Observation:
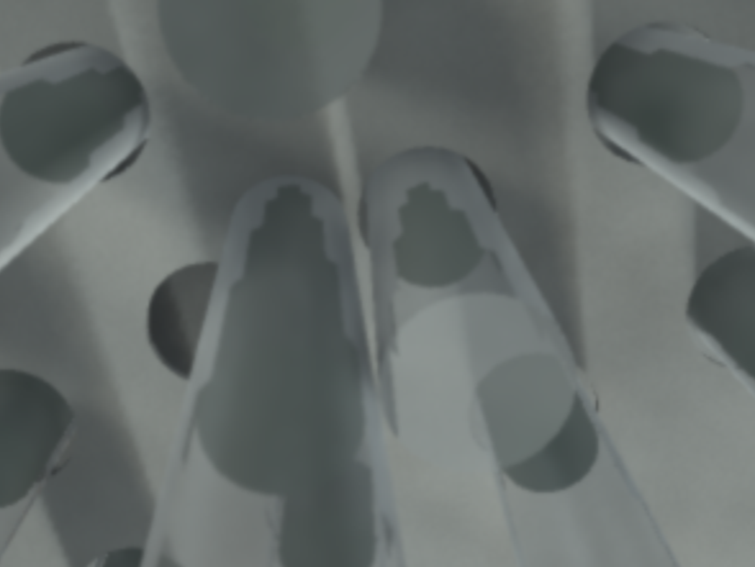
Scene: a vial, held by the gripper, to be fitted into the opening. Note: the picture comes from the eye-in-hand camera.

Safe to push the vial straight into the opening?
No. Tilt the vial's rear end 3.0° left, pivoting on its tip. Move the vial 8.0 mm left and 21.1 mm away from the camera. Then guide it straight in.
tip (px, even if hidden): [289, 231]
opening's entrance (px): [211, 325]
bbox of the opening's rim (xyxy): [145, 262, 278, 385]
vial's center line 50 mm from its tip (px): [284, 358]
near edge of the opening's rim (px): [230, 265]
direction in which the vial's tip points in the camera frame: [-0.05, -0.30, 0.95]
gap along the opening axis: 0.6 mm
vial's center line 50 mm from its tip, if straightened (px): [262, 354]
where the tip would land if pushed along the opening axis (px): [289, 230]
